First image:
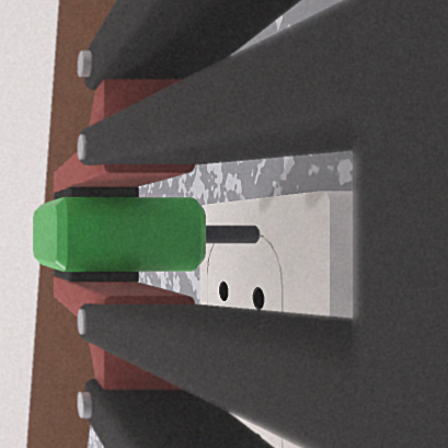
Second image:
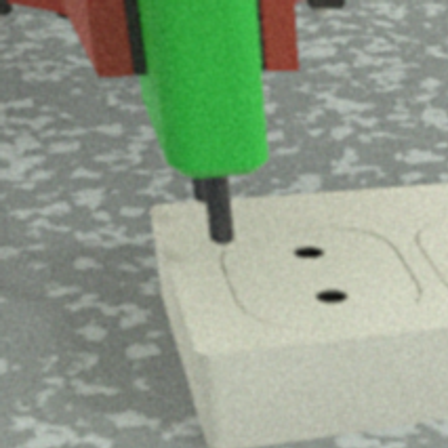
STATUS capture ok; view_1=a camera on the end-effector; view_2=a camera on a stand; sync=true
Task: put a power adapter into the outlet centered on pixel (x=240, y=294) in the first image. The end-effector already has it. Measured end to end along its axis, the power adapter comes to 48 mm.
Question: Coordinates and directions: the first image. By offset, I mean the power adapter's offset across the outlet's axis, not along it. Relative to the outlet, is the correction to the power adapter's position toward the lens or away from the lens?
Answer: Away from the lens
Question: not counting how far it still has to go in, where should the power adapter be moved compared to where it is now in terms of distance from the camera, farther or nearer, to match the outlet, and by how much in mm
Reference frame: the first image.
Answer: farther, 13.1 mm
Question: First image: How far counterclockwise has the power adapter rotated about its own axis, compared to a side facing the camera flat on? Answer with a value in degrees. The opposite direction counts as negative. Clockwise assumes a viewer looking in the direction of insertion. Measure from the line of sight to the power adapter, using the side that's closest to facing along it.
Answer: 0
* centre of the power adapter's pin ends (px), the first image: [236, 234]
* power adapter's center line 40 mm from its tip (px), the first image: [76, 234]
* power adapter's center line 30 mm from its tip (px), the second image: [195, 56]
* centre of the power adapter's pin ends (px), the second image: [213, 220]
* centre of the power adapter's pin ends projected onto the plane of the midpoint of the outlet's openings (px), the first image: [264, 234]
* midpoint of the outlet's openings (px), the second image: [319, 273]
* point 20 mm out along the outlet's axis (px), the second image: [313, 170]
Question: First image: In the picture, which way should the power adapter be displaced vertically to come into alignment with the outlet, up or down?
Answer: Down
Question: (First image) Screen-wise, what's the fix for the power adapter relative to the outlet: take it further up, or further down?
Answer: Take it further down on the screen.
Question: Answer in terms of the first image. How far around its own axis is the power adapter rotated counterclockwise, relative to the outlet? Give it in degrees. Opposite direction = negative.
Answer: 0
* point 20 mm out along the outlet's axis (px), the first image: [166, 294]
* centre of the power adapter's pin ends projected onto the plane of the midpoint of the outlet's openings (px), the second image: [217, 254]
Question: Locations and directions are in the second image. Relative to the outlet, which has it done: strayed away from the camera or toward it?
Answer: away
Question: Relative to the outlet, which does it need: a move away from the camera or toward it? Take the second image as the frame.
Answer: toward
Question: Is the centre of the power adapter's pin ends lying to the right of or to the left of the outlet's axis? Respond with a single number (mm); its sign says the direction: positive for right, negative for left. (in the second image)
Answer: -18.0
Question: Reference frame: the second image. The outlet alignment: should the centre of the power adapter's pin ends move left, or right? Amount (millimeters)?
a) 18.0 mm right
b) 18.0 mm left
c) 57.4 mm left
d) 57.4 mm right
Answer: a
